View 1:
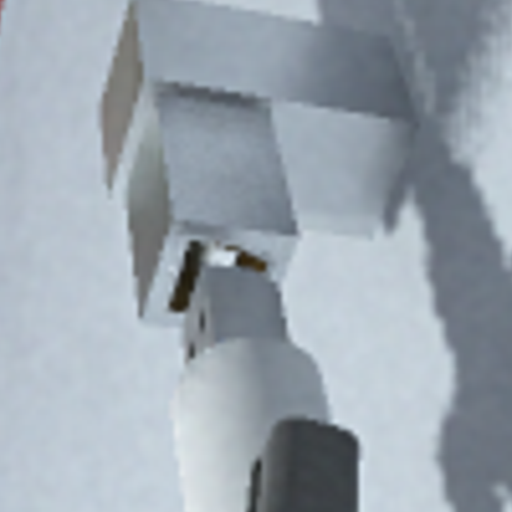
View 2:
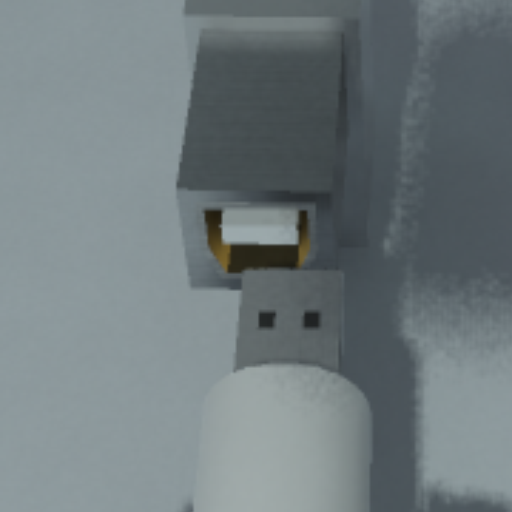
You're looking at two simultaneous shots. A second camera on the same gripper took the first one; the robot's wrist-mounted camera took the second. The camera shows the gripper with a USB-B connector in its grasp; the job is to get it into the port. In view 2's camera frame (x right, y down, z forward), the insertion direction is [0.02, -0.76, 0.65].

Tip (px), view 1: [230, 300]
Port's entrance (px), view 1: [218, 281]
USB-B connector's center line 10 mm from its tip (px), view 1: [243, 375]
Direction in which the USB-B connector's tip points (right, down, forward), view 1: [-0.19, -0.64, 0.74]
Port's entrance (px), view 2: [258, 241]
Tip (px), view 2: [295, 297]
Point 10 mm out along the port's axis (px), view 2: [248, 330]
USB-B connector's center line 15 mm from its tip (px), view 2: [285, 441]
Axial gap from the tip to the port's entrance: 7.0 mm
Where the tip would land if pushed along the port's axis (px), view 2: [300, 236]
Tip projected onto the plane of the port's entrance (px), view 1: [221, 250]
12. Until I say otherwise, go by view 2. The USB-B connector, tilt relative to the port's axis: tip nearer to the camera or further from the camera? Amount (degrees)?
1° further
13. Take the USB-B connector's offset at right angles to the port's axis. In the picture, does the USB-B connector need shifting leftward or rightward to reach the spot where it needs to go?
It needs shifting leftward.
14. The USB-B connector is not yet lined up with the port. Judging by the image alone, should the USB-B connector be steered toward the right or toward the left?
Toward the left
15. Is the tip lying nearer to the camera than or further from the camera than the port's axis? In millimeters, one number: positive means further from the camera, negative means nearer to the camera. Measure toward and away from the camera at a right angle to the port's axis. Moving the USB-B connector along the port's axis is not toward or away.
-1.2
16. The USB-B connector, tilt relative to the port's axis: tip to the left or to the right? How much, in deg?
1° left
